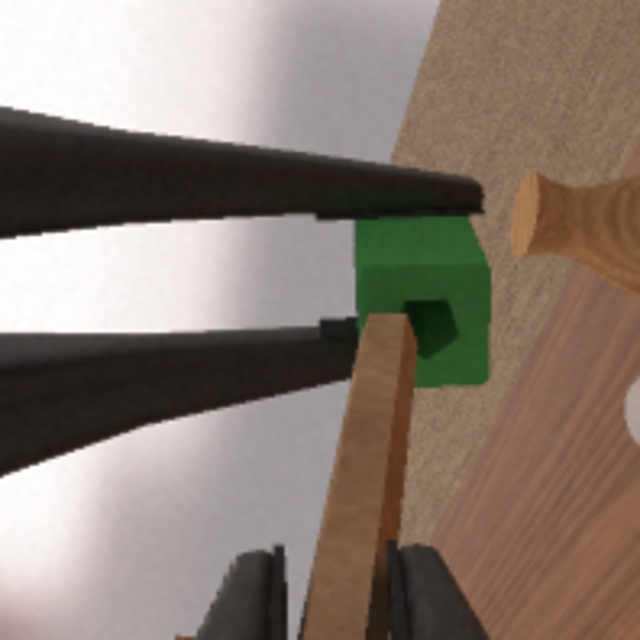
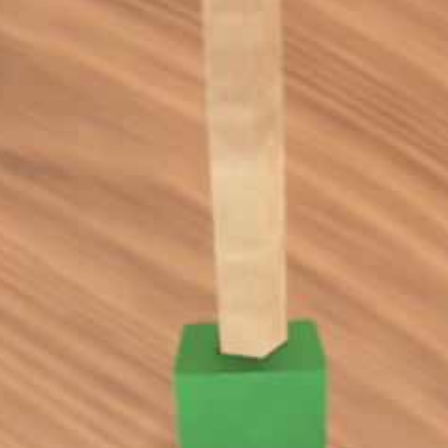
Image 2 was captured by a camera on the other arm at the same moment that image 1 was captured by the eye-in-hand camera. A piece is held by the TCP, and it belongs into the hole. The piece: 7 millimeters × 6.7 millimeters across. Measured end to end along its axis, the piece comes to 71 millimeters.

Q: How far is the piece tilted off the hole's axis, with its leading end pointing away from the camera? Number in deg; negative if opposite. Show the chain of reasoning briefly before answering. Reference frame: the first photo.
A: Leading end at (388, 336)
50 mm back along its center line: (351, 566)
If it were straight, that would be at (424, 570)
The difference has a component of 15.0 px nearer to the camera
At about 10.2 px/mm, that's 15.0 / 10.2 = 1.5 mm
Its rear end leans asin(1.5 / 50) = 2° that way, so its leading end points further from the camera
Answer: 2
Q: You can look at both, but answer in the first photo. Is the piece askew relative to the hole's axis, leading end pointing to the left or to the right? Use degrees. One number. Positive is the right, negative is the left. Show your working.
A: Leading end at (388, 336)
50 mm back along its center line: (351, 566)
If it were straight, that would be at (424, 570)
The difference has a component of 70.6 px to the left
At about 12.22 px/mm, that's 70.6 / 12.22 = 5.8 mm
Its rear end leans asin(5.8 / 50) = 7° that way, so its leading end points to the right
Answer: 7
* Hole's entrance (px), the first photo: (426, 327)
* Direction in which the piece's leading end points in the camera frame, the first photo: [0.08, -0.44, 0.89]
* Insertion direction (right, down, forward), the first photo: [-0.04, -0.45, 0.89]
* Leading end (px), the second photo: (250, 341)
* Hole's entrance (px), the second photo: (249, 344)
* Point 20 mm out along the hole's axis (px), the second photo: (244, 163)
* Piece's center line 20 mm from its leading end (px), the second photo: (243, 150)
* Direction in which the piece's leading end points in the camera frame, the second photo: [0.03, 0.85, 0.52]
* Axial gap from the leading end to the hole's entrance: 2.3 mm
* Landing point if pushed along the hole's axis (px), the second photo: (251, 361)
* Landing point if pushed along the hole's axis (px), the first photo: (387, 329)
